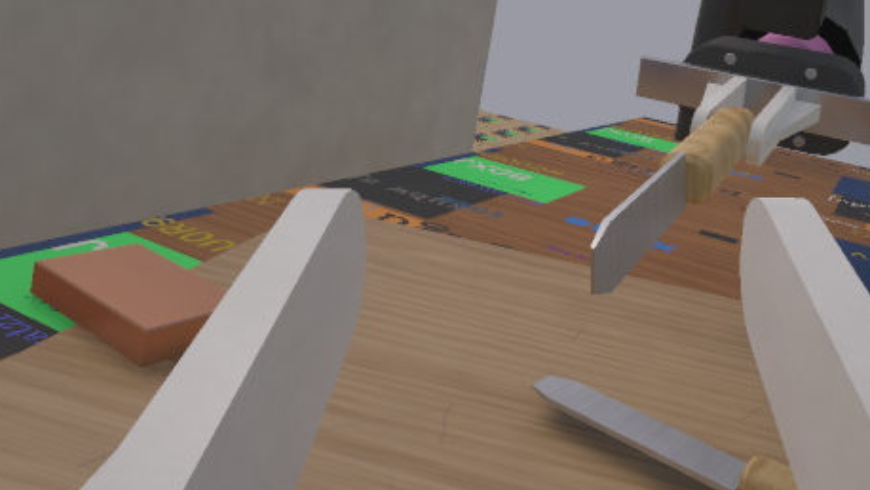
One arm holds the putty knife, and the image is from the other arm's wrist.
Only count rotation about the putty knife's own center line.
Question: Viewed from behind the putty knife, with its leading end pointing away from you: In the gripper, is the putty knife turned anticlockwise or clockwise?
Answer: Clockwise
